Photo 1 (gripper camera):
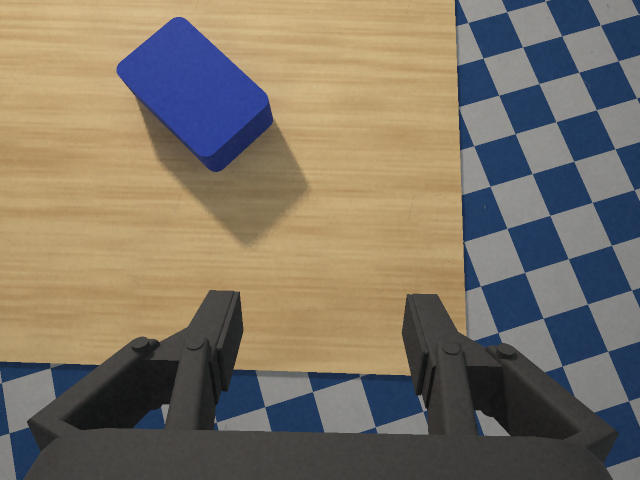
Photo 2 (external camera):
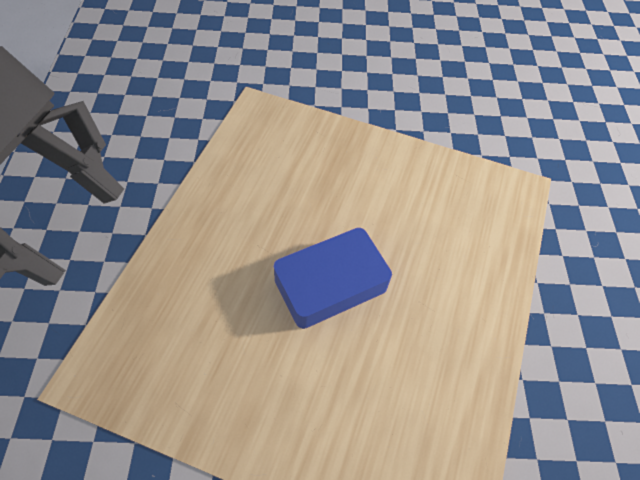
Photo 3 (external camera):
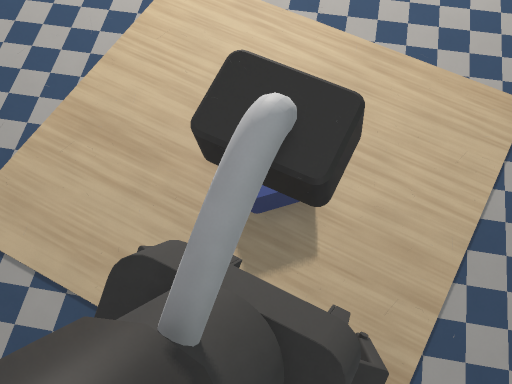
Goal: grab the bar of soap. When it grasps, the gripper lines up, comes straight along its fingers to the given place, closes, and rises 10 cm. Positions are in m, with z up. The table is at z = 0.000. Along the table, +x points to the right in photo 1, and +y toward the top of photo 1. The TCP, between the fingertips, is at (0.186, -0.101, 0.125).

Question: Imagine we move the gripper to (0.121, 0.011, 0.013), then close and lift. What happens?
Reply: A finger hits the bar of soap on the way in.

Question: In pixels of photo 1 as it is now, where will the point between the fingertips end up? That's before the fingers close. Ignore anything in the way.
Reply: (223, 143)

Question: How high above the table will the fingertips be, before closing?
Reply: 0.013 m
